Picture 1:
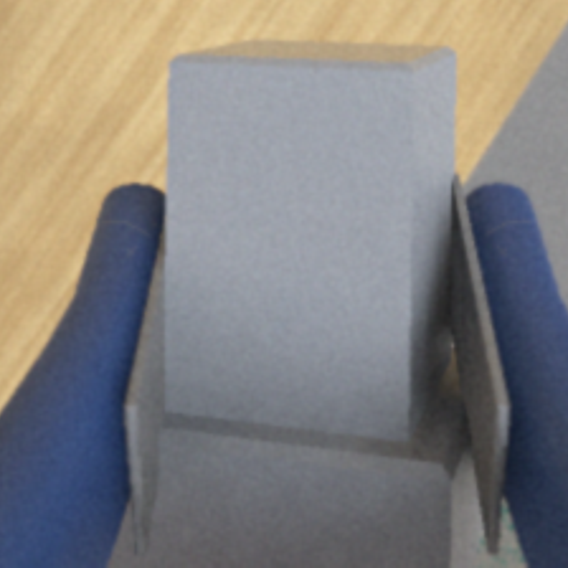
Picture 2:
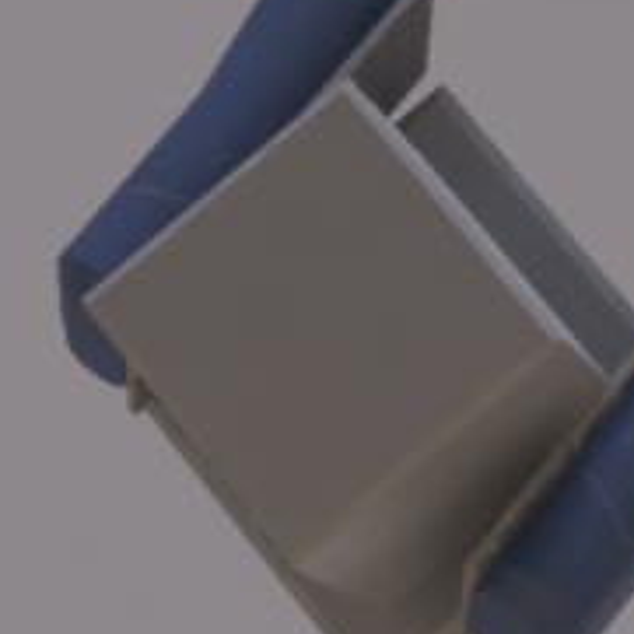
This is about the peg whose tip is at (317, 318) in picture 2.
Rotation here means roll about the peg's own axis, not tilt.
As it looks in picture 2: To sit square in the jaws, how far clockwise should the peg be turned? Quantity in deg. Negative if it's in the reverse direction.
-16
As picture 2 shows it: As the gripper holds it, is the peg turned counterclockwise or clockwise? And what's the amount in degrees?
16 degrees clockwise
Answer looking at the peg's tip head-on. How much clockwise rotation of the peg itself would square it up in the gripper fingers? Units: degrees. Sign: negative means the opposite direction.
-16
